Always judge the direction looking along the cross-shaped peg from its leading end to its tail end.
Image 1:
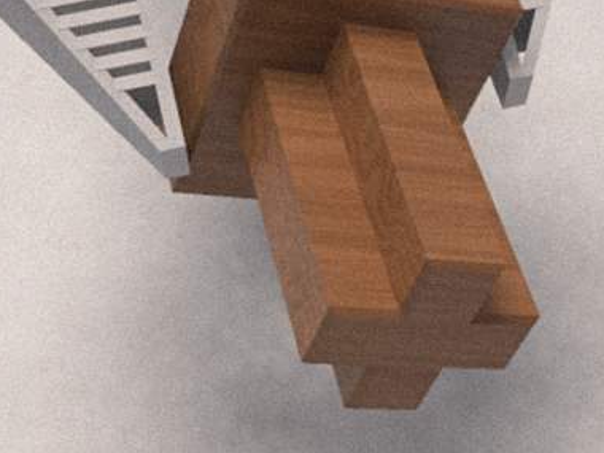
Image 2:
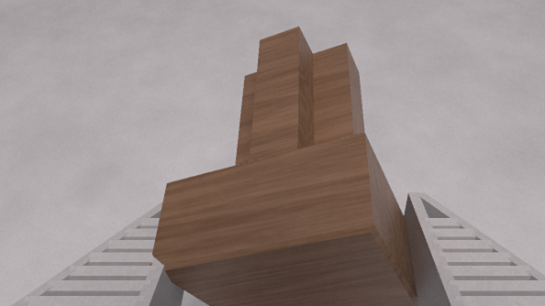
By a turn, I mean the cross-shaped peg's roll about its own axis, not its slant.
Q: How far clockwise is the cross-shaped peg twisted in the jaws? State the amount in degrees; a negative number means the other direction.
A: 23
